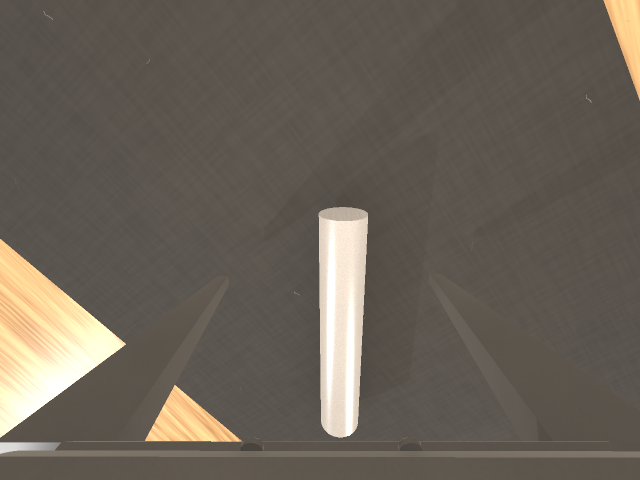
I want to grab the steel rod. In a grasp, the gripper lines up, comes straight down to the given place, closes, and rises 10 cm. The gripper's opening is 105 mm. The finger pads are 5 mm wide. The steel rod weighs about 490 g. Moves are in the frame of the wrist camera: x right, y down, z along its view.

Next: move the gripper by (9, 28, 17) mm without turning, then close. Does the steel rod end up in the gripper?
Yes.
